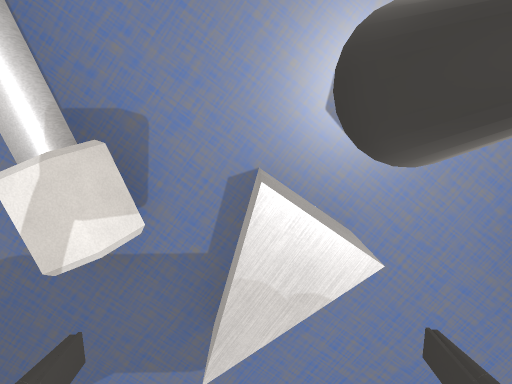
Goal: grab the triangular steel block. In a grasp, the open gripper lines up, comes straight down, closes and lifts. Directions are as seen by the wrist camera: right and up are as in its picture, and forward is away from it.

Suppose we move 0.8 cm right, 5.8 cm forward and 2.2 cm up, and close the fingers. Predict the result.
It's held firmly, and lifts cleanly.

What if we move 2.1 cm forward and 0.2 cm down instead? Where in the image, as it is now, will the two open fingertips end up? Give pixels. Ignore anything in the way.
(114, 325) and (394, 321)

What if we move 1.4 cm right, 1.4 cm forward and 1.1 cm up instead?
(145, 294) and (441, 290)

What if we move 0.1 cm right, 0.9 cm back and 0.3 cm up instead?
(69, 350) and (442, 345)
